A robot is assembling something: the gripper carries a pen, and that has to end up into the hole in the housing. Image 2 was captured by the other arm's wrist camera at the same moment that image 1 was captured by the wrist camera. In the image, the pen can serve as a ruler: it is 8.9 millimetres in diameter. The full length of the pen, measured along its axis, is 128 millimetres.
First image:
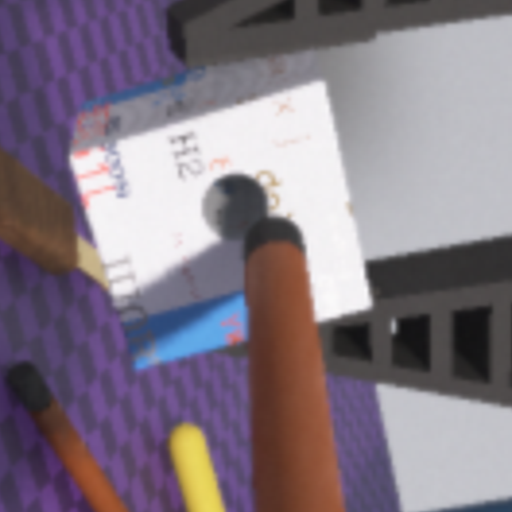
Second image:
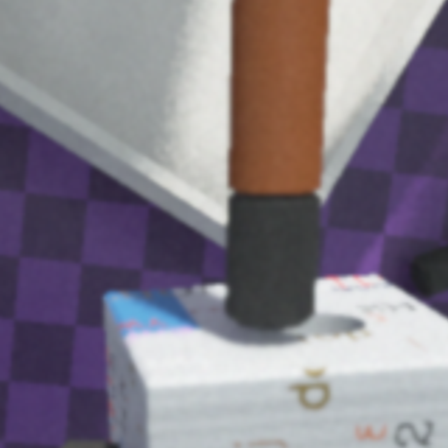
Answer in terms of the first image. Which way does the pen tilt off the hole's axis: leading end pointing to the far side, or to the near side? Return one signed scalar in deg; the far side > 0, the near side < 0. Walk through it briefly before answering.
Leading end at (273, 244)
50 mm back along its center line: (286, 378)
If it were straight, that would be at (290, 387)
The difference has a component of 9.1 px to the near side
At about 7.96 px/mm, that's 9.1 / 7.96 = 1.1 mm
Its tail end leans asin(1.1 / 50) = 1° that way, so its leading end points to the far side
Answer: 1
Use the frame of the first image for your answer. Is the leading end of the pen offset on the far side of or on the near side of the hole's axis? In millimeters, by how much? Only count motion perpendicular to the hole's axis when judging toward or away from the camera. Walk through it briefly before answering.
The first image: leading end at (273, 244), hole at (235, 206)
The second image: leading end at (269, 321), hole at (319, 323)
Let g be the gap along the axis, d the offset away from the first image's camera, and s the offset to the right in the first image
s ≈ 5.0 mm
In the first image it looks 5.6 mm out along the axis: 0.3 g + 0.95 d - 0.03 s = 5.6
In the second image it looks 0.2 mm out along the axis: 0.97 g - 0.03 d - 0.24 s = 0.2
Solving: g = 1.6 mm, d = 5.5 mm
Answer: Far side, 5.5 mm
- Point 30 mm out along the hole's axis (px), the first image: (239, 281)
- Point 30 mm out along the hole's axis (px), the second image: (328, 4)
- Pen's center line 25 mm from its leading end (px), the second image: (279, 47)
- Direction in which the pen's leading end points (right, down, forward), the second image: [0.01, 0.92, 0.38]
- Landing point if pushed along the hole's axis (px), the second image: (269, 337)
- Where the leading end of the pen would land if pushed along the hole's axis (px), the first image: (273, 240)
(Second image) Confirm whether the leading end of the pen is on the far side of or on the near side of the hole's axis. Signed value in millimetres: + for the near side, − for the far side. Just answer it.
5.6
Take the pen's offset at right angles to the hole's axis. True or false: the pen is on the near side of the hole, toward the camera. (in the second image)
True
